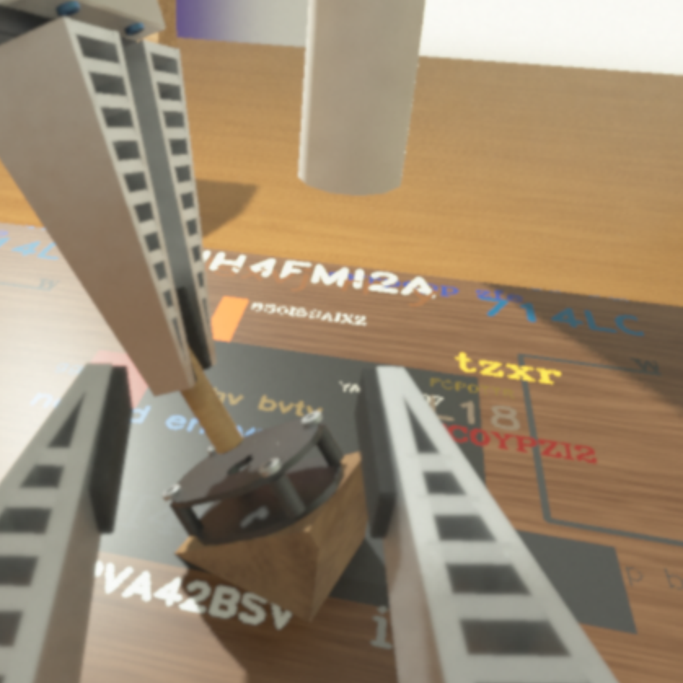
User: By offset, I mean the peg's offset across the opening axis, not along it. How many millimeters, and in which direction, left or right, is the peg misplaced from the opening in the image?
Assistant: 0.7 mm, right
